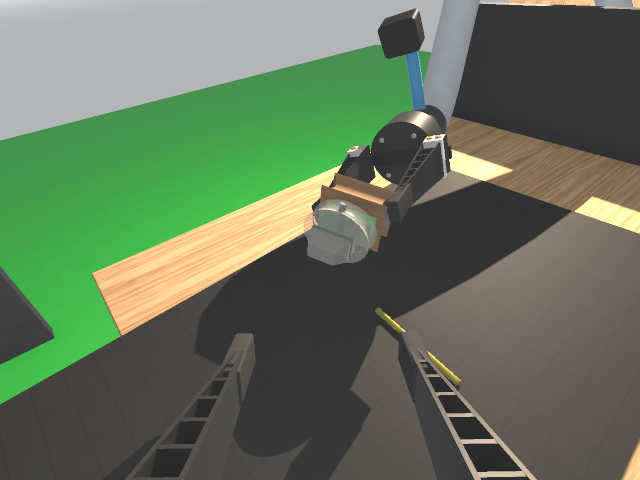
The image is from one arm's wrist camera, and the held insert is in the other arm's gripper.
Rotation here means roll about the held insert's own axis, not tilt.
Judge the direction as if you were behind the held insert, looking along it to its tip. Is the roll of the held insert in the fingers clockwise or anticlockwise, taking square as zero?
anticlockwise
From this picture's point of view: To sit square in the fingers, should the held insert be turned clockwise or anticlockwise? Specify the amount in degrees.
anticlockwise, 22.9°
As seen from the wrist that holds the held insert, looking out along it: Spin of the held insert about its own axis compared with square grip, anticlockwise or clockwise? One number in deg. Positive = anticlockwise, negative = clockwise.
22.9
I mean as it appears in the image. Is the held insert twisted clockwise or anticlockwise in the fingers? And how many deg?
clockwise, 22.9°
